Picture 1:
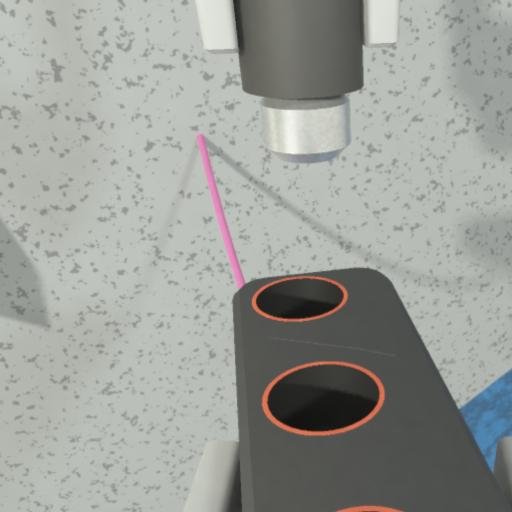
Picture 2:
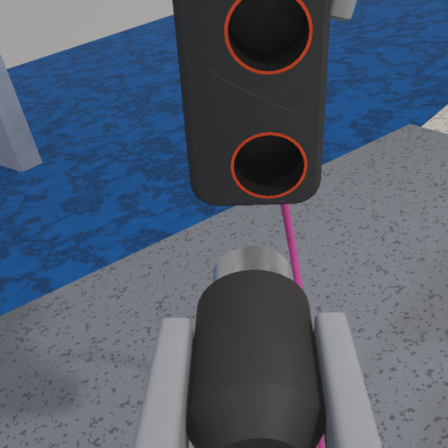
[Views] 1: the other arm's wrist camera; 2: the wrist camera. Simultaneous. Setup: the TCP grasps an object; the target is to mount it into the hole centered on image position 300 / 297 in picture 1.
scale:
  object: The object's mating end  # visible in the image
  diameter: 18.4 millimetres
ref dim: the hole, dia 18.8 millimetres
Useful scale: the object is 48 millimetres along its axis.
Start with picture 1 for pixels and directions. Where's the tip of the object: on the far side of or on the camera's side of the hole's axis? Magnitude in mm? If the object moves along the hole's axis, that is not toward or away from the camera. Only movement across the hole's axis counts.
12.0 mm to the far side
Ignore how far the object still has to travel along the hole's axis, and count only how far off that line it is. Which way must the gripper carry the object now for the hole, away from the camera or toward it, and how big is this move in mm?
Toward the camera, 12.0 mm.
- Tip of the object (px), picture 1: (308, 154)
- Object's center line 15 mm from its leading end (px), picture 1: (303, 81)
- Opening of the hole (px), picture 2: (269, 166)
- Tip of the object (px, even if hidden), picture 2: (252, 269)
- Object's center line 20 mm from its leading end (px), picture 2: (254, 333)
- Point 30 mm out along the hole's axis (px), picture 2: (274, 235)
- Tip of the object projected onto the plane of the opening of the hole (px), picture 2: (250, 203)
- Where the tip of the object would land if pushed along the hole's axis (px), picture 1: (317, 272)
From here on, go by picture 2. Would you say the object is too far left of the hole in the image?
Yes
